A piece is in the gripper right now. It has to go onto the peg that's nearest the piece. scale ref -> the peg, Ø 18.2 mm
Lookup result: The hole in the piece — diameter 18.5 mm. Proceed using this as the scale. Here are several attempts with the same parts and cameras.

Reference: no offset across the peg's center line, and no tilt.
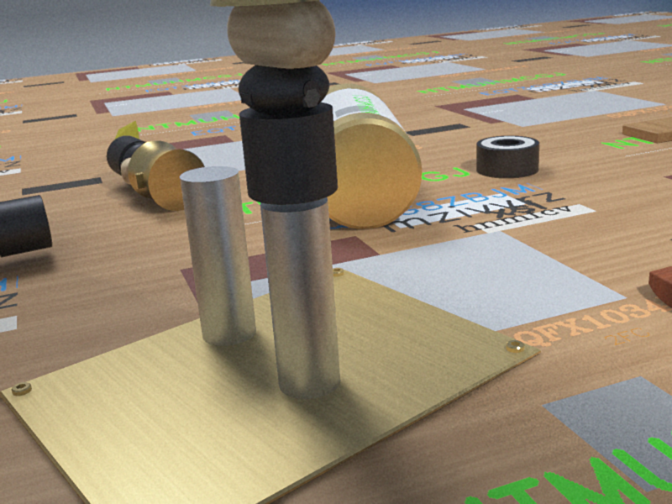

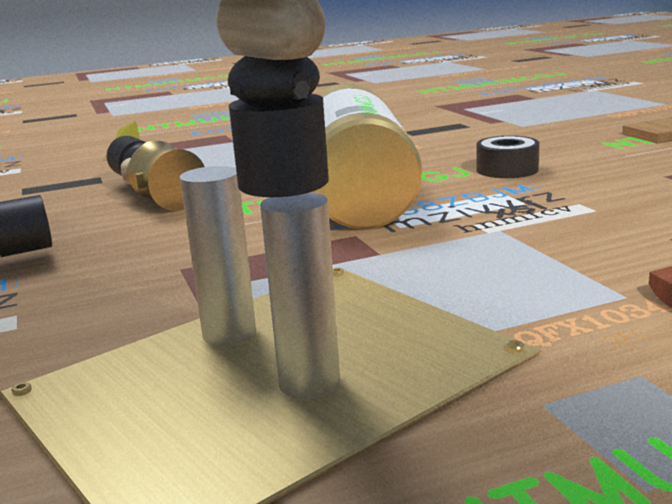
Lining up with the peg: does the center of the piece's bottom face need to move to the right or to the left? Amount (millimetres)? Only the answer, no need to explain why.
2.3 mm right
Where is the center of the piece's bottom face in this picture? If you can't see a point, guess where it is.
(283, 183)
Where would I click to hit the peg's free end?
(293, 201)
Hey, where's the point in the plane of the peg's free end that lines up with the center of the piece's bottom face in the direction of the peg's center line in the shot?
(285, 203)

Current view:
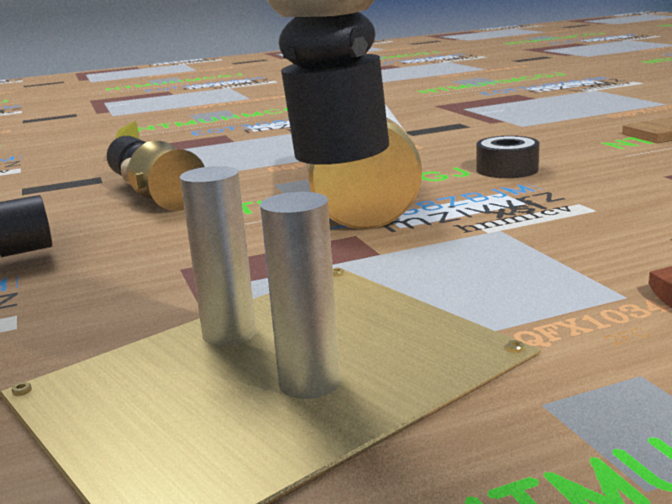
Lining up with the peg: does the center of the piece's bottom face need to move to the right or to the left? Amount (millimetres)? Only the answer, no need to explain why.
13.4 mm left
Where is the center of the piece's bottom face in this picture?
(342, 150)
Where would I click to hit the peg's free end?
(293, 201)
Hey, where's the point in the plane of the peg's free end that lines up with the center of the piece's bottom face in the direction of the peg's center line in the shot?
(345, 206)

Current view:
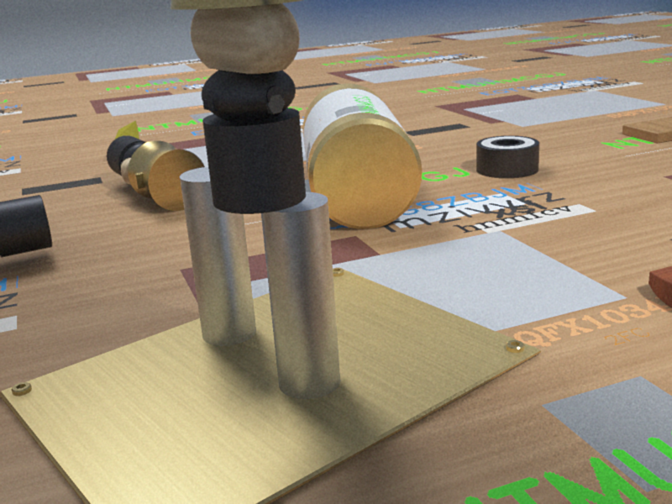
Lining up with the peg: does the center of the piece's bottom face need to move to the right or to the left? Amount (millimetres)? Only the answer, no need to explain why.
8.8 mm right
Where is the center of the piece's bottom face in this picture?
(259, 199)
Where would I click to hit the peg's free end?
(293, 201)
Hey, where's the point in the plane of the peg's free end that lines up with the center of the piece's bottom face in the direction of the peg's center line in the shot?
(261, 211)

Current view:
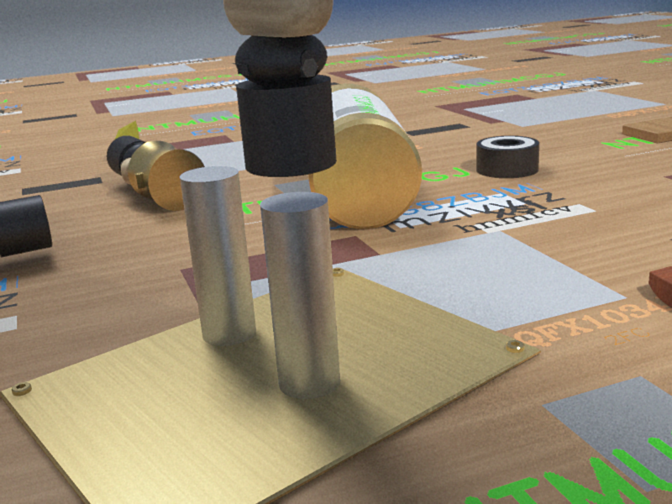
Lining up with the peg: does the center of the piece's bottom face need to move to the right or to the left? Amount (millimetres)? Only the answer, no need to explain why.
0.1 mm left
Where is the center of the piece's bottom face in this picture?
(291, 165)
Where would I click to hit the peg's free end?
(293, 201)
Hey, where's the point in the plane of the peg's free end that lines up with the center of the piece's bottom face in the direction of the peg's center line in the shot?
(294, 201)
